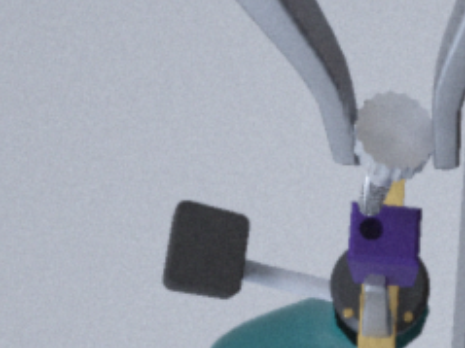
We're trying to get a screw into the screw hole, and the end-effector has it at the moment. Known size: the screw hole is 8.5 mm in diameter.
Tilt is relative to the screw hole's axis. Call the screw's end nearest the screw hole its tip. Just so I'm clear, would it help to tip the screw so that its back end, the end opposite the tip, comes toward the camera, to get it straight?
No
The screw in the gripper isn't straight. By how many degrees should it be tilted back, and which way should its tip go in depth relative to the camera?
2°, tip toward the camera
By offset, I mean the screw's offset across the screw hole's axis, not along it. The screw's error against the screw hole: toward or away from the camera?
Away
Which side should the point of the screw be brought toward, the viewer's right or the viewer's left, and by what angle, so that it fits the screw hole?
The viewer's right, 9°
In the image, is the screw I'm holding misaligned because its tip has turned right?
No
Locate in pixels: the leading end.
[369, 204]
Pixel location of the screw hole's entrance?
[371, 228]
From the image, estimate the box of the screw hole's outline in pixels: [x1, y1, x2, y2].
[359, 217, 383, 240]
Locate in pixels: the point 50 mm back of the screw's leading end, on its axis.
[395, 133]
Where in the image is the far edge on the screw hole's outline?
[370, 217]
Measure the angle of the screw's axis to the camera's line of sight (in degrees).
21°
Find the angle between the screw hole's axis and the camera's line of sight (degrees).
18°
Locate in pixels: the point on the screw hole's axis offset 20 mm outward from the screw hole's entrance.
[369, 209]
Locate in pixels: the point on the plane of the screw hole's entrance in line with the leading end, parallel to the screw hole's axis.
[370, 215]
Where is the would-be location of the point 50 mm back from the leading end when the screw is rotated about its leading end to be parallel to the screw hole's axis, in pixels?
[362, 127]
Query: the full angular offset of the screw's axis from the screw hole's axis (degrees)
9°
